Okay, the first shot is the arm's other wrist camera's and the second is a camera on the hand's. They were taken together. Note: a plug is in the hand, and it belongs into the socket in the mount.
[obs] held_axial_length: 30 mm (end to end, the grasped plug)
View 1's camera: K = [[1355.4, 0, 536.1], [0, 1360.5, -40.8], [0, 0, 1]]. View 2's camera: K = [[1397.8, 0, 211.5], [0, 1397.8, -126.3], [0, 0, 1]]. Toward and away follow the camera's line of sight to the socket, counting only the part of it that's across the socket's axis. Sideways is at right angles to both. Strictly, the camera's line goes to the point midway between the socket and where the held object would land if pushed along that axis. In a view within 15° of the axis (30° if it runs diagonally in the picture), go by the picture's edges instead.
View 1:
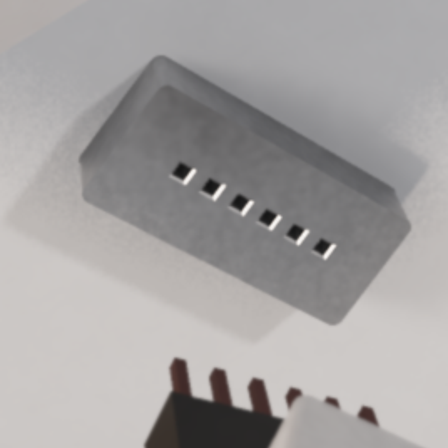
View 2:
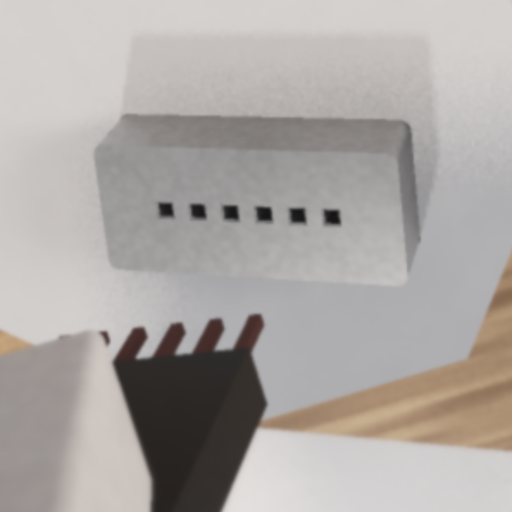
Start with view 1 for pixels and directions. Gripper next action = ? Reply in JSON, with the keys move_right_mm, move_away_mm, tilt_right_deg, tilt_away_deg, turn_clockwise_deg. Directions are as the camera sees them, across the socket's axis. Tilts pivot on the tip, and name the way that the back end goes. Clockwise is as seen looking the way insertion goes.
{"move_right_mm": 1.8, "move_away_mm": -1.5, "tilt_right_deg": 0, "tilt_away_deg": 0, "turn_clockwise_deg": 11}
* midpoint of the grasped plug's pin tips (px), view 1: (274, 388)
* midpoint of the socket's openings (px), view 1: (254, 211)
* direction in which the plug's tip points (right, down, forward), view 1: [-0.33, -0.31, 0.89]
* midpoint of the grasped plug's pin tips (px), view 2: (159, 330)
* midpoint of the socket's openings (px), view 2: (246, 214)
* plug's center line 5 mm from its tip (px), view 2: (130, 379)
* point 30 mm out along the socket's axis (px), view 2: (95, 483)
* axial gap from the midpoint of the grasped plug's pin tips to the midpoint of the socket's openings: 19 mm
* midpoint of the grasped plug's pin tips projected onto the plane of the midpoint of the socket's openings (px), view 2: (244, 185)
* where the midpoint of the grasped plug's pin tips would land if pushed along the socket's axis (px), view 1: (234, 236)
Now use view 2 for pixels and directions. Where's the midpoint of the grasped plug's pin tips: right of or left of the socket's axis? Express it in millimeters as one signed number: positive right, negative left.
-1
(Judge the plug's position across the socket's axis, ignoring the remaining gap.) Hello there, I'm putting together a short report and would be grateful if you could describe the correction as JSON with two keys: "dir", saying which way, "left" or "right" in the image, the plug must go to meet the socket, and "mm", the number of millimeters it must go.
{"dir": "right", "mm": 1}
